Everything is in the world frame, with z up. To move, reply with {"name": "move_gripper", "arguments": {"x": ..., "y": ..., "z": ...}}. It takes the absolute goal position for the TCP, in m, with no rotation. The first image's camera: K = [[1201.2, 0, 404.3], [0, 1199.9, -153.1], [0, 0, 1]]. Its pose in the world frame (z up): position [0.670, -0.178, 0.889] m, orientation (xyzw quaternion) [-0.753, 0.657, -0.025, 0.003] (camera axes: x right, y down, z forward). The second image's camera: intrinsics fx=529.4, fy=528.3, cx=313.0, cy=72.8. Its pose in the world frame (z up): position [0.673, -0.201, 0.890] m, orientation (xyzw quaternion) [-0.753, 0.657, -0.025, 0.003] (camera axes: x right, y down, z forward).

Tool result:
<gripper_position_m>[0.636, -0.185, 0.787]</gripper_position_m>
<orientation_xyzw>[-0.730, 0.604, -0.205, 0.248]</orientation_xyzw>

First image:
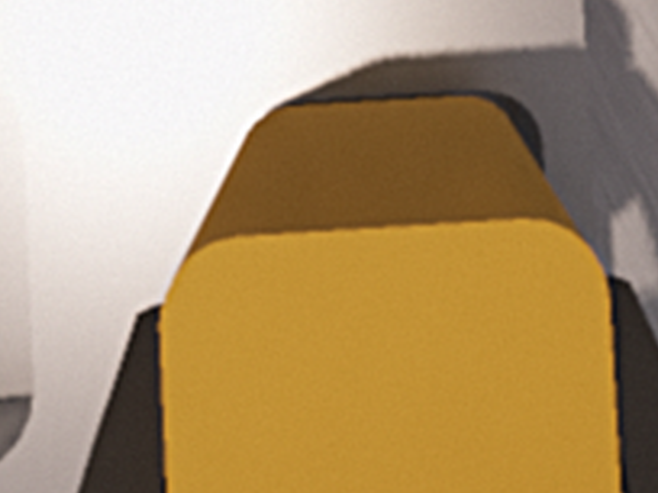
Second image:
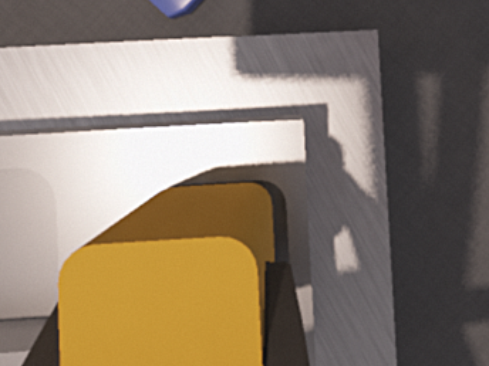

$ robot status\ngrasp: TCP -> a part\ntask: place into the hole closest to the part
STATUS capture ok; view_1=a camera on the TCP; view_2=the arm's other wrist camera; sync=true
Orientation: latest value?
[-0.730, 0.604, -0.205, 0.248]
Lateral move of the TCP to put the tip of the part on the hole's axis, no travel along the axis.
{"name": "move_gripper", "arguments": {"x": 0.635, "y": -0.188, "z": 0.787}}
